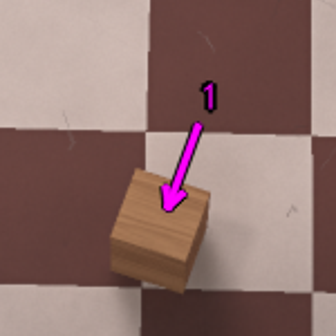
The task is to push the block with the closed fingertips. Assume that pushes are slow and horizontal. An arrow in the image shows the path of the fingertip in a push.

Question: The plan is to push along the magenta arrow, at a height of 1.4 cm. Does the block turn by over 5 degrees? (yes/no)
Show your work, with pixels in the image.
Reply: The push goes from (198, 125) to (168, 207).
In the image, it goes mostly down.
The center of mass is at (160, 232).
The push's line passes through the center of mass.
Pushing down, through the center of mass, slides it with almost no turn.
Answer: no
